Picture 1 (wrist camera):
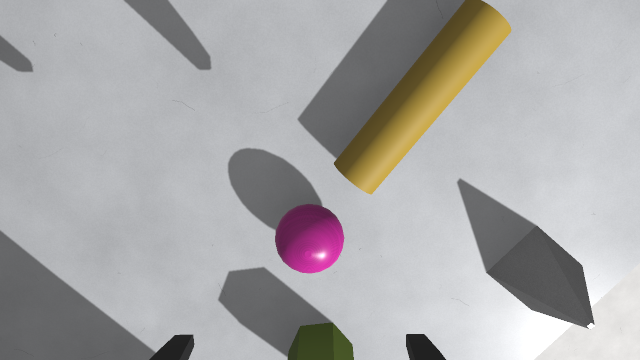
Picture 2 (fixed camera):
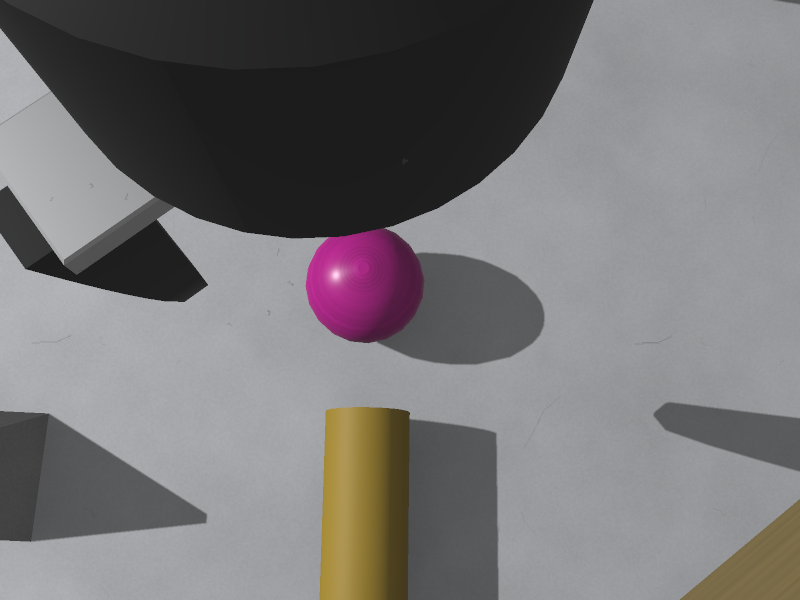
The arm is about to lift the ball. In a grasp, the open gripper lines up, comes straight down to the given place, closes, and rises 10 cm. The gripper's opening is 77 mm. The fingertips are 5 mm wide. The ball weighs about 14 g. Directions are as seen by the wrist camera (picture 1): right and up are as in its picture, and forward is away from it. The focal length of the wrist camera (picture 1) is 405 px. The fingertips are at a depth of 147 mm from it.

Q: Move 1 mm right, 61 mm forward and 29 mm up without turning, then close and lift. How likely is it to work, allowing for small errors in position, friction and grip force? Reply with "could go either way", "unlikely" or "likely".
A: likely
